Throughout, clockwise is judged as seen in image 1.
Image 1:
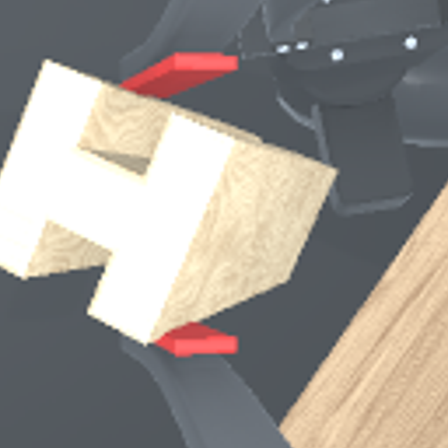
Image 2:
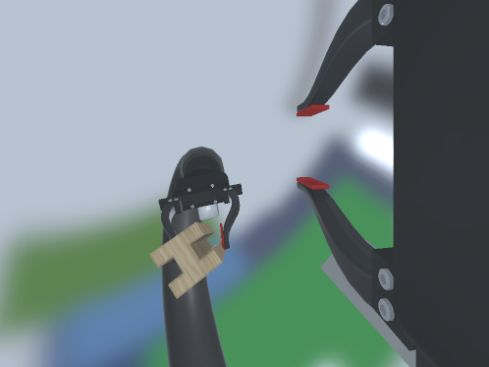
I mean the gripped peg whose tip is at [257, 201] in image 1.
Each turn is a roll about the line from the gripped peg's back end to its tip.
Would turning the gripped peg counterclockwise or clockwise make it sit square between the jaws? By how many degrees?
24.1° counterclockwise
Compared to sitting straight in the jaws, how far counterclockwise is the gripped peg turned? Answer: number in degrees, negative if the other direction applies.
-24.1
